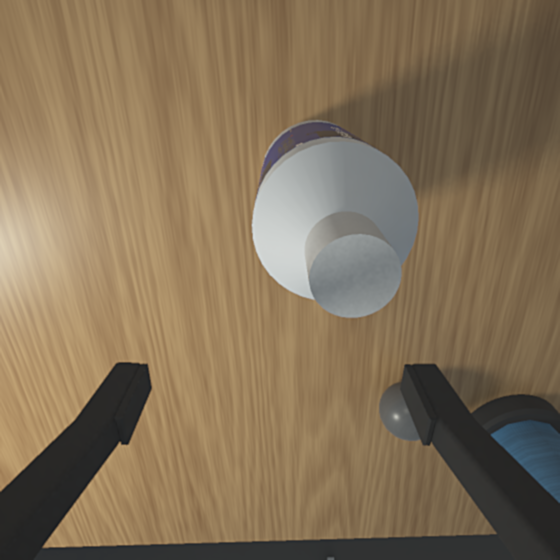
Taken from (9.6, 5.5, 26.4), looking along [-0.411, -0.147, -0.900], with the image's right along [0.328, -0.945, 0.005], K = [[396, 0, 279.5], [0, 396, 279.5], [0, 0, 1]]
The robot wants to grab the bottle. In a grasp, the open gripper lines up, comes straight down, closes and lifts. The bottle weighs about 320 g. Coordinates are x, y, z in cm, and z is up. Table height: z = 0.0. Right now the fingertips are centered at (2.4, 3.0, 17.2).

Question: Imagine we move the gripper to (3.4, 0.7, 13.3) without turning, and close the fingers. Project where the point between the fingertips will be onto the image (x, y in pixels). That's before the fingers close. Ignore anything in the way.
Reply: (343, 305)

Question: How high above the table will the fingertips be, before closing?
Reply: 13.3 cm

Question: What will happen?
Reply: The fingers miss it, and close on air.

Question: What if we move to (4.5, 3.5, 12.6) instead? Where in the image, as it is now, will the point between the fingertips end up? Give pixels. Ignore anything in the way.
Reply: (282, 250)

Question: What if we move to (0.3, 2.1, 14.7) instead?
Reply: (281, 380)

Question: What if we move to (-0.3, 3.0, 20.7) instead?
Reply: (240, 556)

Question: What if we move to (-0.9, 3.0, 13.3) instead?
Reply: (251, 373)
